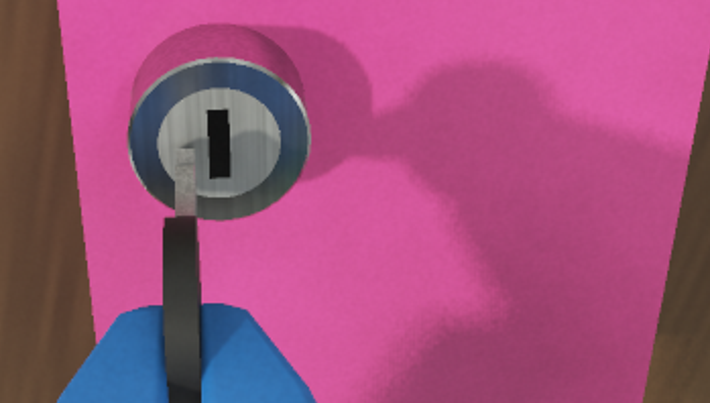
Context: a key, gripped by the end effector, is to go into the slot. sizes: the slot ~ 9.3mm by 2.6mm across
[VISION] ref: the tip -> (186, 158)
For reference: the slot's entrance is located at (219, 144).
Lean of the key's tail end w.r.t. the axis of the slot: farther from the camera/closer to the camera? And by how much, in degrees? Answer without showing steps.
0 degrees
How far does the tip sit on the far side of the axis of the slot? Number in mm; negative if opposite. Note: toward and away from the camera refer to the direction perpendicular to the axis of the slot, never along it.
+1.8
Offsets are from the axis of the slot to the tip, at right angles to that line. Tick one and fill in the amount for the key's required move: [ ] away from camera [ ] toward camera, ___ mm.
Toward camera, 1.8 mm
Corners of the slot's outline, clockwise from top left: (206, 109), (228, 108), (231, 177), (210, 178)
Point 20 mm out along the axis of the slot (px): (222, 232)
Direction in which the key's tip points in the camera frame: [-0.02, -0.53, 0.85]
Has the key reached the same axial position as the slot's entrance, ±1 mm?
Yes
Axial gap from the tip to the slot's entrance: 0.1 mm
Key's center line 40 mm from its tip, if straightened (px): (184, 363)
